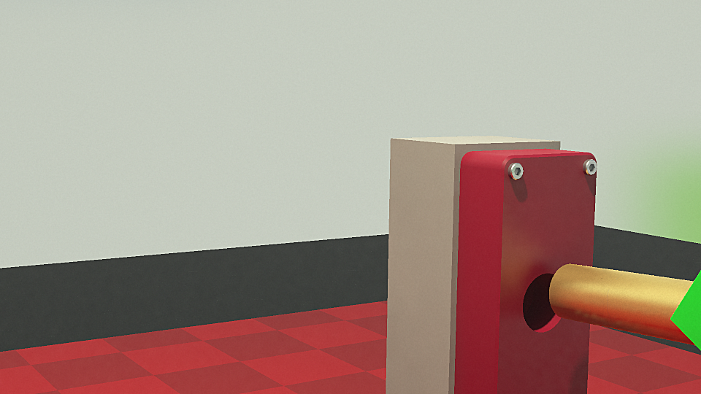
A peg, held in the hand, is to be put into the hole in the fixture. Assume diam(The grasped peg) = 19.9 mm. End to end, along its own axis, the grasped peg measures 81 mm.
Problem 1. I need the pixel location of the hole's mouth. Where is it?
[544, 302]
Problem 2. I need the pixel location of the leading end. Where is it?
[568, 291]
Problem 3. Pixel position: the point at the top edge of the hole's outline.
[552, 273]
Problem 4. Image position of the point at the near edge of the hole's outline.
[523, 297]
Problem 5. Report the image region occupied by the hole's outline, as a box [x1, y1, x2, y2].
[522, 273, 566, 332]
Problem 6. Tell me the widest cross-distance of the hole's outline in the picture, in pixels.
60
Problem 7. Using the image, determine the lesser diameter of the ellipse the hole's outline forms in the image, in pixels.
42
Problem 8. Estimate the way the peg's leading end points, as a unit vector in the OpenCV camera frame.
[-0.57, -0.05, 0.82]
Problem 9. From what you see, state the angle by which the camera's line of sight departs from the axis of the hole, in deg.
46
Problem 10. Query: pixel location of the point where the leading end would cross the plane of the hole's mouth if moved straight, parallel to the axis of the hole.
[553, 287]
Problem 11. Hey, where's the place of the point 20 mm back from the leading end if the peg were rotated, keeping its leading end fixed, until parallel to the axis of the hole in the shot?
[611, 302]
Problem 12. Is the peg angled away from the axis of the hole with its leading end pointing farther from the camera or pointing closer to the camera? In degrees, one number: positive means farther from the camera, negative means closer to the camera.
-1
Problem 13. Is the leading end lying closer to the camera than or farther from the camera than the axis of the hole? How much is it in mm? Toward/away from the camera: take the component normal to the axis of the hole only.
2.2 mm farther
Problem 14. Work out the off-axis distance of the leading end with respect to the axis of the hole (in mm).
6.6
